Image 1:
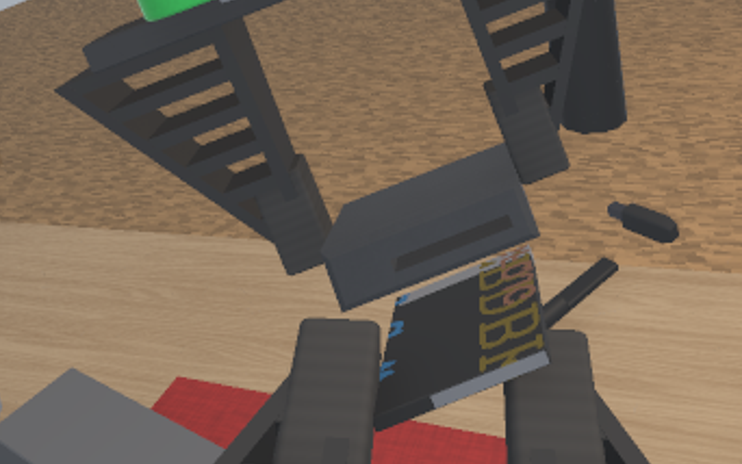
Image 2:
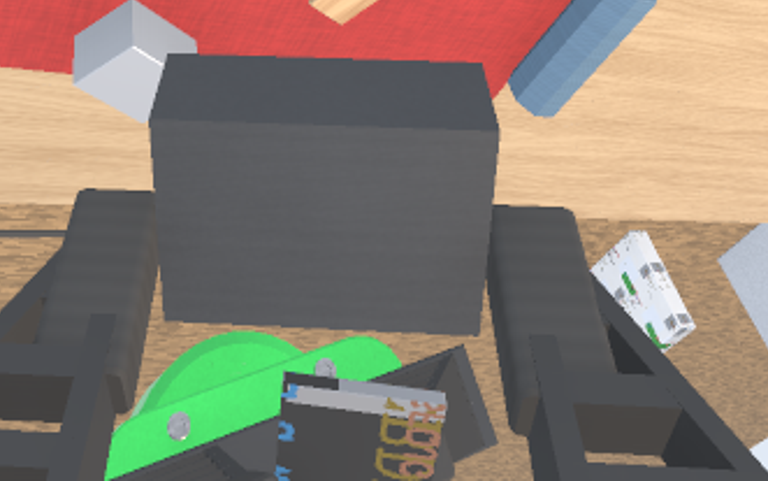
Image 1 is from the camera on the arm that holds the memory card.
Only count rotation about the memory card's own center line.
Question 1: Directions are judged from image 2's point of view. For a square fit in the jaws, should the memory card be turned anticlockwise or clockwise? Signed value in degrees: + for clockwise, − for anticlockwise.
-25.3

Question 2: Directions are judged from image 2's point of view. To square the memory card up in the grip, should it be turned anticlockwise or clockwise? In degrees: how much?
25.3° anticlockwise

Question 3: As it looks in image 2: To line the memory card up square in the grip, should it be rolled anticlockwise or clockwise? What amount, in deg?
25.3° anticlockwise

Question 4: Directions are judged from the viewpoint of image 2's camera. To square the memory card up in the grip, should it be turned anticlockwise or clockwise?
Anticlockwise
